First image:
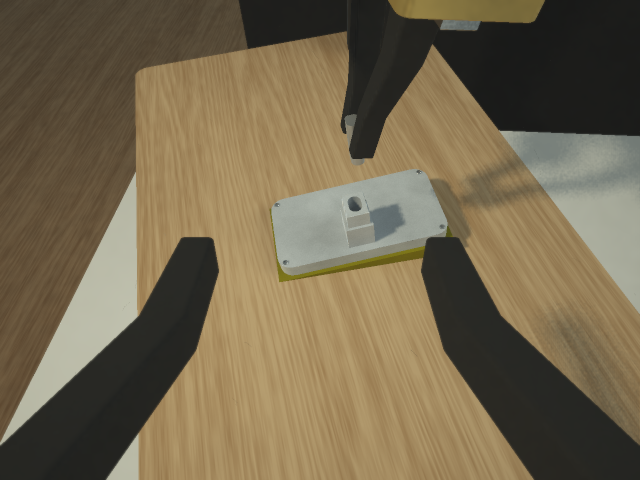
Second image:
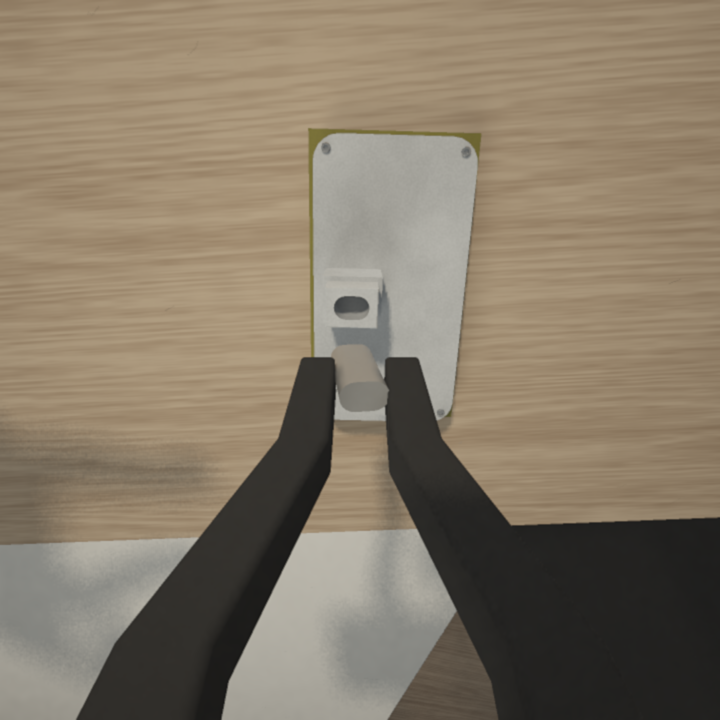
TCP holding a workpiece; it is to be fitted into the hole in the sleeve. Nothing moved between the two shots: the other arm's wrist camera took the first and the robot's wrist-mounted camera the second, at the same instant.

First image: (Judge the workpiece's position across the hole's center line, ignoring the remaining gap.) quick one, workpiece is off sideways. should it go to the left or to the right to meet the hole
to the left

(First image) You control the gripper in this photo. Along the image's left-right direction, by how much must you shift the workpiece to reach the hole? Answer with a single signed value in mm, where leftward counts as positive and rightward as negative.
+5 mm

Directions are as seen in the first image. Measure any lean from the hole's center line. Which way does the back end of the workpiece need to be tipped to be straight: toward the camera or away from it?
The back end needs to be tipped toward the camera.

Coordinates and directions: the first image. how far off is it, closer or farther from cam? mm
farther, 1 mm
